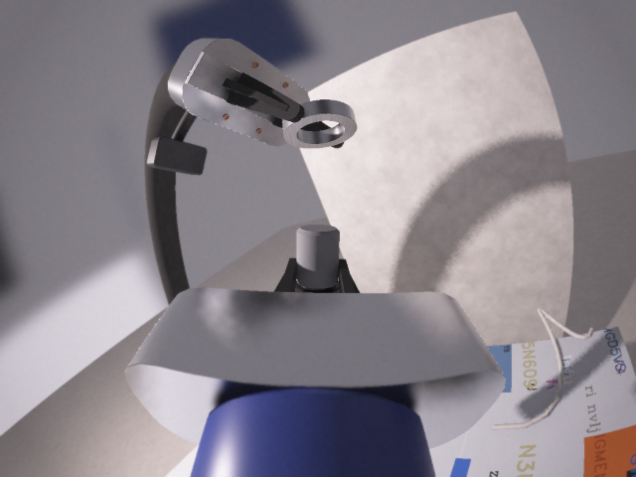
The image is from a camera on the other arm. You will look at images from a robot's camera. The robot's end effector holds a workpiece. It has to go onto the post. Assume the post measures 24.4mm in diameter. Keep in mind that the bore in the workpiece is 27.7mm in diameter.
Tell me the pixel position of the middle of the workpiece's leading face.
(320, 133)
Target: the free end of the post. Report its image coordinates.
(318, 227)
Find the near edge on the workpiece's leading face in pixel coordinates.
(319, 114)
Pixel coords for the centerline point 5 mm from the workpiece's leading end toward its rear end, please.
(319, 125)
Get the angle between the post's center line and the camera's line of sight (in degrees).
79 degrees
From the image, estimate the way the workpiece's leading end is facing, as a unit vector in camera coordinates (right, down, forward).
[0.13, 0.99, -0.08]
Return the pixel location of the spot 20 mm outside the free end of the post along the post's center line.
(319, 191)
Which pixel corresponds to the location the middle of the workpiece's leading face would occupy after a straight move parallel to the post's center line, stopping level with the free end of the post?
(318, 225)
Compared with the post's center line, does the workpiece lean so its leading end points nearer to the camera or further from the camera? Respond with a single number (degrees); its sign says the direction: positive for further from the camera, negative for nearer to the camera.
-18
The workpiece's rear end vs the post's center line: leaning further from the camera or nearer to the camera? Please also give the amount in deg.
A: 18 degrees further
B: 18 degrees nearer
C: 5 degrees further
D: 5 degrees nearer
A
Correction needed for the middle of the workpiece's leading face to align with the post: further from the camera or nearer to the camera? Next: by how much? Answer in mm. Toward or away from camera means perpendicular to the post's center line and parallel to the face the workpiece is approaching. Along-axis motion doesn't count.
Can't tell exactly from this view: somewhere between 8.0 mm nearer and 5.0 mm further. I'd look again from closer, or from another side.
